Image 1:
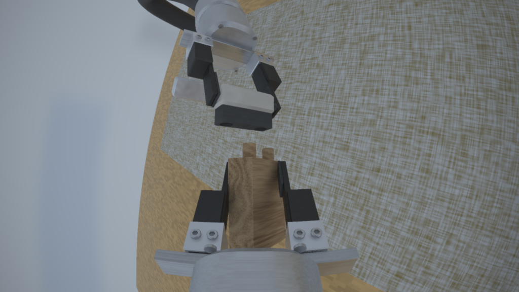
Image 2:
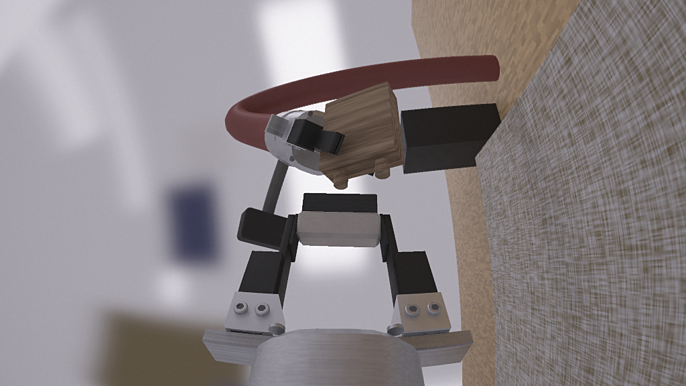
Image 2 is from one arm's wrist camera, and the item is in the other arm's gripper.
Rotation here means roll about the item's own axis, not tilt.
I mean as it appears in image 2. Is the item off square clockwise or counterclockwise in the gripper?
Clockwise
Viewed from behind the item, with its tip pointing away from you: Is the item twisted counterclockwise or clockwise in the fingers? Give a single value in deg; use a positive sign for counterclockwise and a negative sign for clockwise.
29
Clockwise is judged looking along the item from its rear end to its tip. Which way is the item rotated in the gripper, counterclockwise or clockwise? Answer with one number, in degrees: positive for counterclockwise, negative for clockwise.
29
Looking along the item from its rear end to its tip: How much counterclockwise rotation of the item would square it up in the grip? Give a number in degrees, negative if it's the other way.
-29
